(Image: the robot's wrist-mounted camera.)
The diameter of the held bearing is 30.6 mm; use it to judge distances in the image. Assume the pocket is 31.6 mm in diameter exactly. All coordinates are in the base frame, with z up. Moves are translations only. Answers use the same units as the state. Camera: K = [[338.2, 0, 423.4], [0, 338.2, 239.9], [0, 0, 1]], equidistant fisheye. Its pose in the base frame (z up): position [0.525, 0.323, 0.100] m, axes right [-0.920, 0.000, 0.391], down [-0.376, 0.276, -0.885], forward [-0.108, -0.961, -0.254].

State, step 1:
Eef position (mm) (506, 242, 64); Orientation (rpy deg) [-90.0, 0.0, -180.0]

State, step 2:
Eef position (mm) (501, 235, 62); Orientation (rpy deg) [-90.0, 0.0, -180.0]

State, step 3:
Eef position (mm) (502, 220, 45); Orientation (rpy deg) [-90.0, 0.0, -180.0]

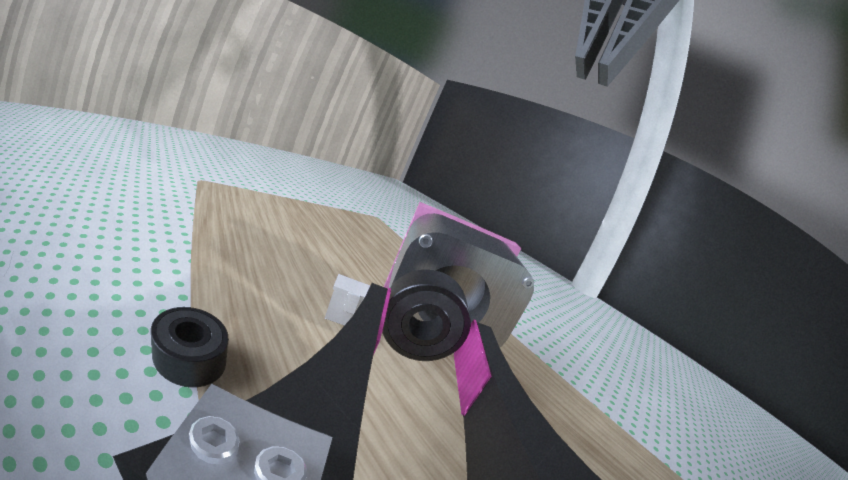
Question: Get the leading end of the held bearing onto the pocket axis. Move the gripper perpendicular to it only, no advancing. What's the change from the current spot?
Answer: (-12, 0, 0)
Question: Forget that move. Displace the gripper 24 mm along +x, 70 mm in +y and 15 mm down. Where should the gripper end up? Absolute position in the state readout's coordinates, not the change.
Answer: (526, 290, 30)
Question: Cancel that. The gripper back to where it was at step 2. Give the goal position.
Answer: (501, 235, 62)
